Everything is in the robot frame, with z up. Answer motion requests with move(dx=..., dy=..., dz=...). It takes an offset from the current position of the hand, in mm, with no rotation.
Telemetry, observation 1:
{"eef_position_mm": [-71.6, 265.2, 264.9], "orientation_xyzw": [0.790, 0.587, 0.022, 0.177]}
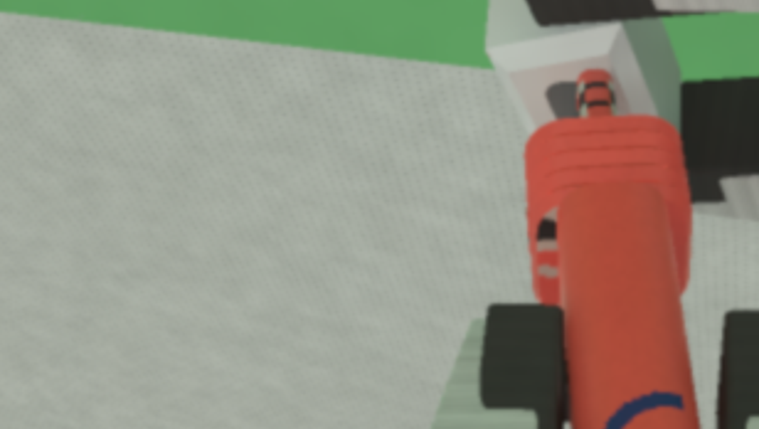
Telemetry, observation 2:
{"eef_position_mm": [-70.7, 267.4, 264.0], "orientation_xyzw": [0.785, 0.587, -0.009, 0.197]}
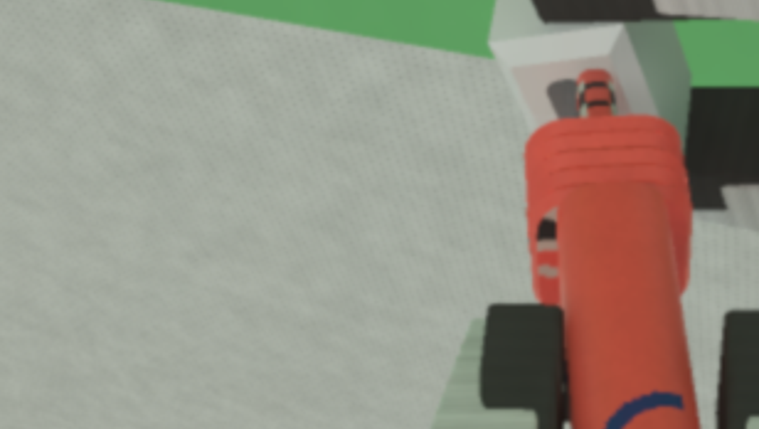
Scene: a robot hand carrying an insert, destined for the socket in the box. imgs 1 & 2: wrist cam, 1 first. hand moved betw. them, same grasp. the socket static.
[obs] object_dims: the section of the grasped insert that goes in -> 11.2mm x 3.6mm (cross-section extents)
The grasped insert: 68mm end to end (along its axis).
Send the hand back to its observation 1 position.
move(dx=-0.9, dy=-2.2, dz=0.9)
